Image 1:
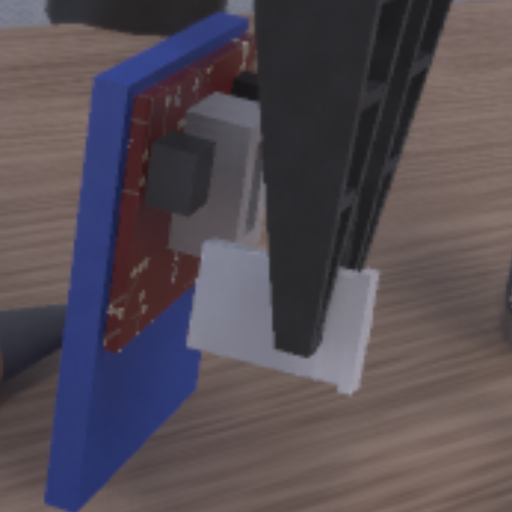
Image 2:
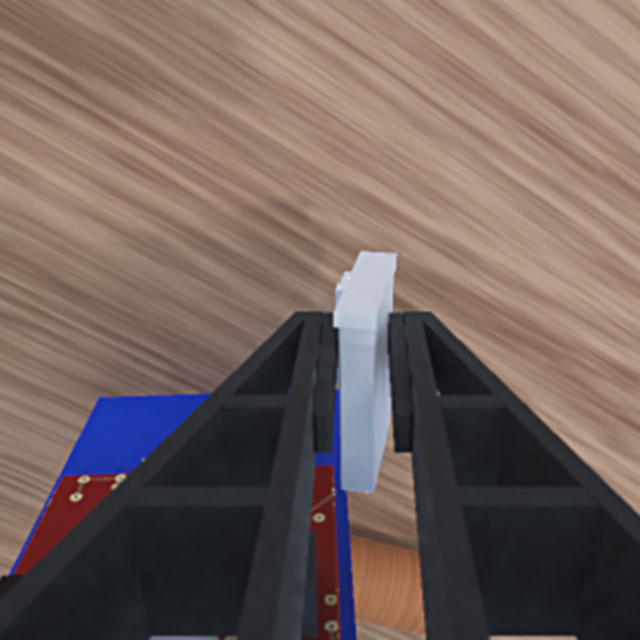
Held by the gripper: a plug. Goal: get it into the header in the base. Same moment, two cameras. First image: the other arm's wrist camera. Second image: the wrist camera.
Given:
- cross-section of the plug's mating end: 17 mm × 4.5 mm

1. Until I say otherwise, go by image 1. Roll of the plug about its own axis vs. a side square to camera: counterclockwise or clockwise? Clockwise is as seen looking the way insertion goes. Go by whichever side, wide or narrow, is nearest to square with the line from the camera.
Counterclockwise
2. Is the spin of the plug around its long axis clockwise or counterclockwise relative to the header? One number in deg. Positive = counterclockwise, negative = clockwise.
-13
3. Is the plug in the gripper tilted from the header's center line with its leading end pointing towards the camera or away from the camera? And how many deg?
Away, 1°
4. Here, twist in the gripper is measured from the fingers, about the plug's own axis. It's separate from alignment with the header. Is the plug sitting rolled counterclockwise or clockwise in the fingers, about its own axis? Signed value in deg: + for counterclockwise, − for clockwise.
-9
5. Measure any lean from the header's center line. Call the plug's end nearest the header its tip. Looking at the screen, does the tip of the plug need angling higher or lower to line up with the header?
Higher
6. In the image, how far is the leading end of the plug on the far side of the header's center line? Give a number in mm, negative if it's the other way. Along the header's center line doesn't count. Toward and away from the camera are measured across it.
-20.6
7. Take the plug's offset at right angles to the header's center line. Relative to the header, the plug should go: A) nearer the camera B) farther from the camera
B
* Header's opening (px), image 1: [255, 186]
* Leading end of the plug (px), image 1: [199, 292]
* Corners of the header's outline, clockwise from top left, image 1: [257, 143], [268, 135], [254, 228], [243, 237]
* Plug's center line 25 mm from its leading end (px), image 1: [349, 328]
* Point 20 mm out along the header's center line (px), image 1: [365, 216]
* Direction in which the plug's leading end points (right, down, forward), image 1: [-0.95, -0.18, 0.26]
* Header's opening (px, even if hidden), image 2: [171, 513]
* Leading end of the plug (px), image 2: [367, 453]
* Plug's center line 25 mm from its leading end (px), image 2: [367, 297]
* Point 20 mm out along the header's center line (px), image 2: [152, 382]
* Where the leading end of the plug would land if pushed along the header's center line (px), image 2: [367, 467]
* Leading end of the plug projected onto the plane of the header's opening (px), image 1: [185, 288]
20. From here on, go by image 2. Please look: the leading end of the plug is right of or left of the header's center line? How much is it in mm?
Right, 27.3 mm
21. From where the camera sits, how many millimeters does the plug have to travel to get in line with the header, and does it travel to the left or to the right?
27.3 mm, to the left
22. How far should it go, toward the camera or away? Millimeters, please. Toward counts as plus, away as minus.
+6.0 mm
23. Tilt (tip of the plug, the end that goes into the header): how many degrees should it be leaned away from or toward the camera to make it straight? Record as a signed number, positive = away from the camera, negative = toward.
-3°
